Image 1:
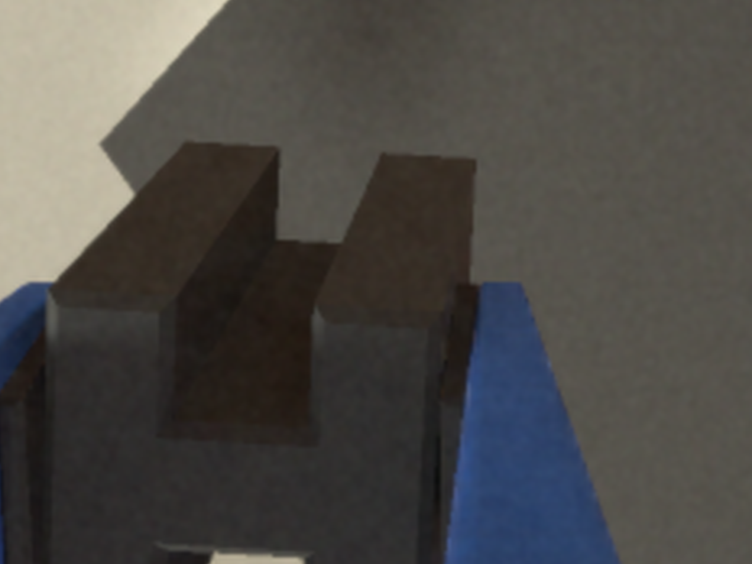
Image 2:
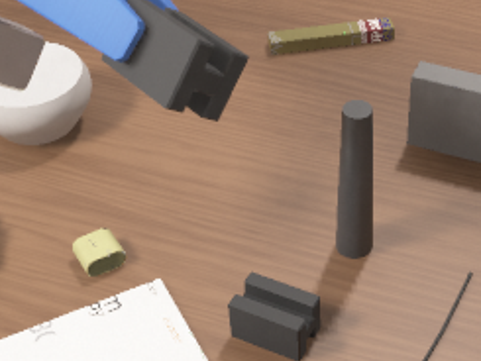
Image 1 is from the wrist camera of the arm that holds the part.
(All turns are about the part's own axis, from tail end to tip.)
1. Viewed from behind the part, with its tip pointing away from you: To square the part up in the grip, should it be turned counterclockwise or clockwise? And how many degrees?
3° counterclockwise

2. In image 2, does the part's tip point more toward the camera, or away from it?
Toward

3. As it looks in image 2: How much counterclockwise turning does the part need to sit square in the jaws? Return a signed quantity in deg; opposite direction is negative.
-3
